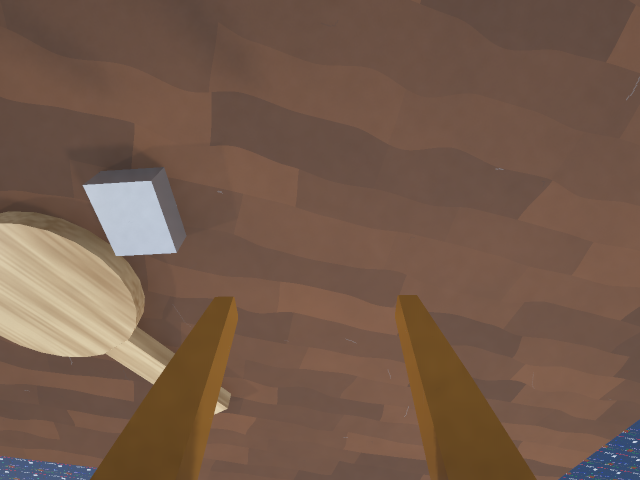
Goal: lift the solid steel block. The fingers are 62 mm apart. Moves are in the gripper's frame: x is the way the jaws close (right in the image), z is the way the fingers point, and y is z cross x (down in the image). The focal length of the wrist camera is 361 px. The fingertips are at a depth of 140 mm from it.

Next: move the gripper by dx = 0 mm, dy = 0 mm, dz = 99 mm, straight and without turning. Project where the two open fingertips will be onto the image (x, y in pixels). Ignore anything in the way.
(268, 193) and (368, 192)

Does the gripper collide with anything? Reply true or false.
true

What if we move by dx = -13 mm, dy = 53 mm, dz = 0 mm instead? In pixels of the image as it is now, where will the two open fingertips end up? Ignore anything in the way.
(225, 389) and (357, 388)

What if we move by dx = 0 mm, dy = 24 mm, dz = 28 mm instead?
(254, 300) and (381, 299)

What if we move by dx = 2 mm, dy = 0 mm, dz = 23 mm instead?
(250, 270) and (391, 268)

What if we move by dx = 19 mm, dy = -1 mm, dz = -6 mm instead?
(282, 315) and (449, 314)
